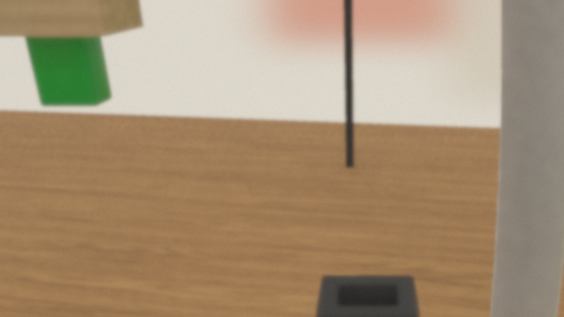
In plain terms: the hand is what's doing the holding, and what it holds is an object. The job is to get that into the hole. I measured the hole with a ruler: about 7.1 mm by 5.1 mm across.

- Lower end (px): (77, 102)

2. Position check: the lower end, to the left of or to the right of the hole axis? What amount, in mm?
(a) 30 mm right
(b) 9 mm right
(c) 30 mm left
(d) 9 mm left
c

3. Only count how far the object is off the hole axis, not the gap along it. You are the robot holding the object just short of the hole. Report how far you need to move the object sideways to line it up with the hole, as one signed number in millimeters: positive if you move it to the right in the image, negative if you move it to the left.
+30 mm

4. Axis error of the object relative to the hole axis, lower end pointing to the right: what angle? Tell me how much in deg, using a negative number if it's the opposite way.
1
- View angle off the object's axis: 79°
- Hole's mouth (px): (367, 293)

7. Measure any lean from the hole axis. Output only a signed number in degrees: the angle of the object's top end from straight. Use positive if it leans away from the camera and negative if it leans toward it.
-3

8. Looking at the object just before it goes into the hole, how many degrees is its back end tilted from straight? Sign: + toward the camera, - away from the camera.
+3°
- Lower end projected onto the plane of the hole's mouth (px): (109, 274)

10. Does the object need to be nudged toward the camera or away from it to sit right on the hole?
Toward it
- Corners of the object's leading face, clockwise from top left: (39, 106), (59, 98), (113, 98), (97, 106)
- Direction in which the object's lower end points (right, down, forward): [0.00, 0.92, 0.39]
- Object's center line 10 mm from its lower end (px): (57, 7)
